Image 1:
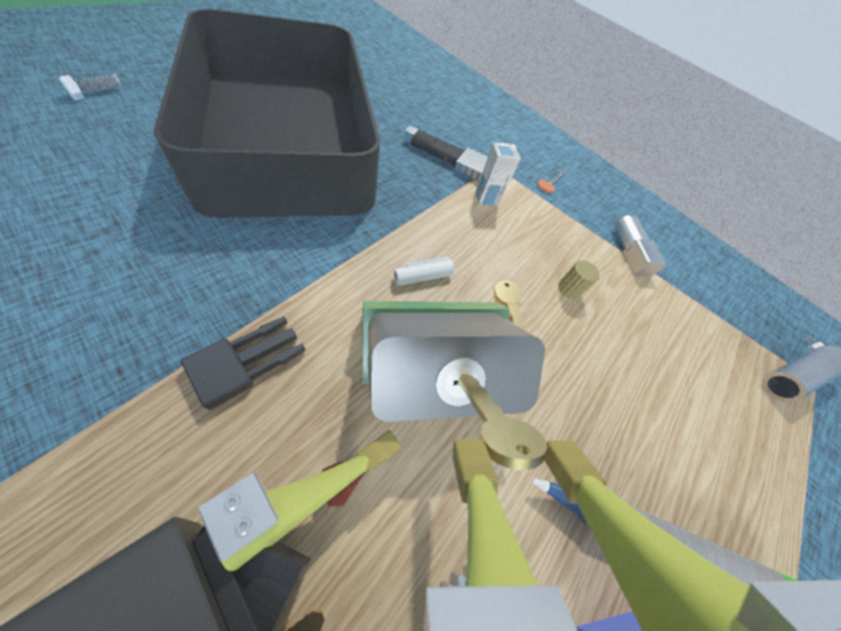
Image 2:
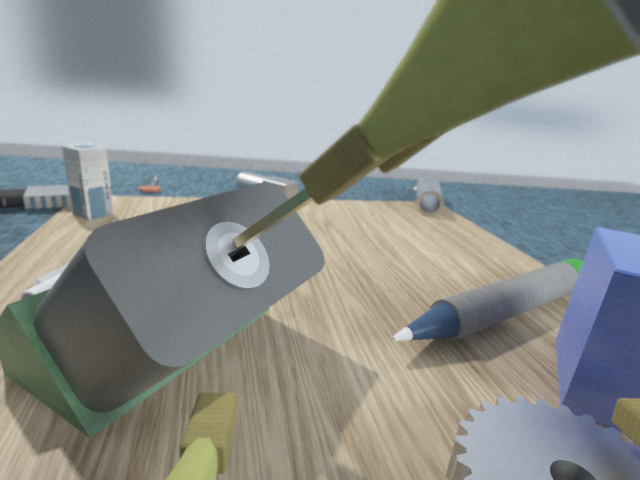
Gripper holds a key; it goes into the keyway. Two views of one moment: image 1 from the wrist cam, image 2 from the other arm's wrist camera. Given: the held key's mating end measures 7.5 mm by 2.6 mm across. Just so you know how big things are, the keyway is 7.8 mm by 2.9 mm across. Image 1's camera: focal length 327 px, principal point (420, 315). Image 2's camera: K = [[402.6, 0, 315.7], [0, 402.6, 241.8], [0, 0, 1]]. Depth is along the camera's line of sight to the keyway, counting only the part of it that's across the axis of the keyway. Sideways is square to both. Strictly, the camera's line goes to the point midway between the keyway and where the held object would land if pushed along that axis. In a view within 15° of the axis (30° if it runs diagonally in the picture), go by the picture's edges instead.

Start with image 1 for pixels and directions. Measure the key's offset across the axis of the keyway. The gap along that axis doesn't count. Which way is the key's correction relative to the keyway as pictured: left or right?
Left
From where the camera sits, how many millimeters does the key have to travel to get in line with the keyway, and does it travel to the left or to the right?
2.4 mm, to the left
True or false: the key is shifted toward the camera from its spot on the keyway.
True
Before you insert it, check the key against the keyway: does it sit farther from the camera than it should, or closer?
Closer
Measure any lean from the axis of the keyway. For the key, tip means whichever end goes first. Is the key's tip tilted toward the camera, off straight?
Yes.
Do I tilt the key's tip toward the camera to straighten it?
No.
